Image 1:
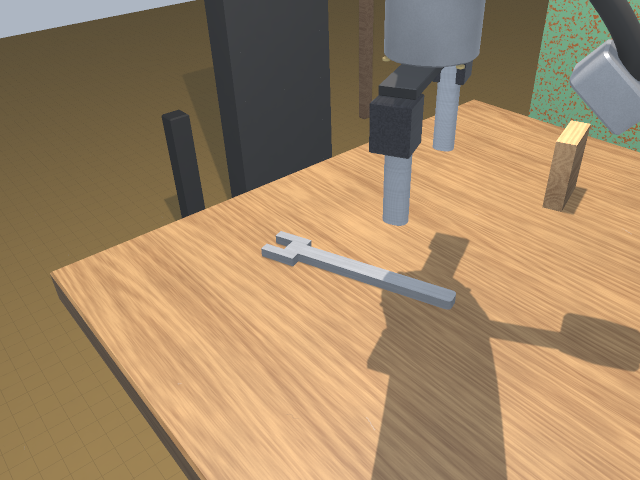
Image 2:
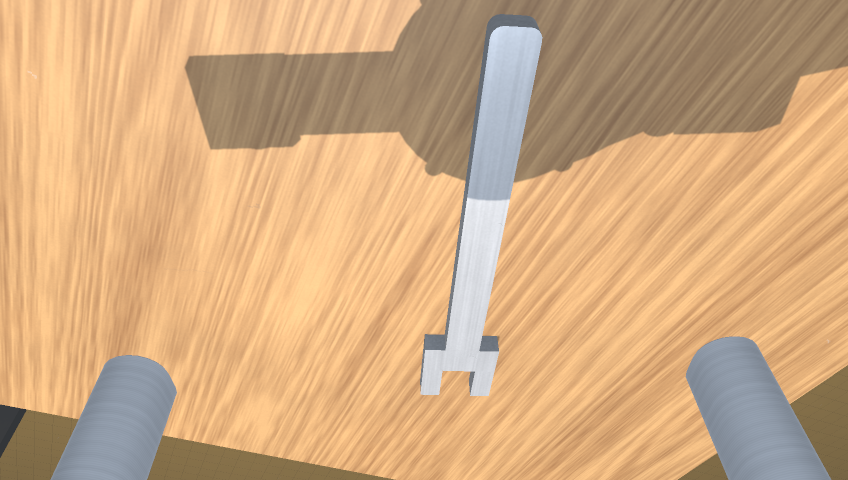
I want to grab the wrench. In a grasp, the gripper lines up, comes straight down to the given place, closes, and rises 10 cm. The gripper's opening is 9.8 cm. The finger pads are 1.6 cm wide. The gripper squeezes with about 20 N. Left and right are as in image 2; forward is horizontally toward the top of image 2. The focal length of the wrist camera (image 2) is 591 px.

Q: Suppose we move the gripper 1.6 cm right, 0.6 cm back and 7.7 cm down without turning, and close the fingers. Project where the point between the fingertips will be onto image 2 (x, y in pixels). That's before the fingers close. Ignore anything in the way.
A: (476, 164)

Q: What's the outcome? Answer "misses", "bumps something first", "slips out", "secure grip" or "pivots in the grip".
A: secure grip

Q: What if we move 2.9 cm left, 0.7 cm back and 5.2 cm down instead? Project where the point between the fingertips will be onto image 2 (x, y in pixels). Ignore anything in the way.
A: (315, 224)

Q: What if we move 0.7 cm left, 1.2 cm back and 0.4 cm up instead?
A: (395, 427)
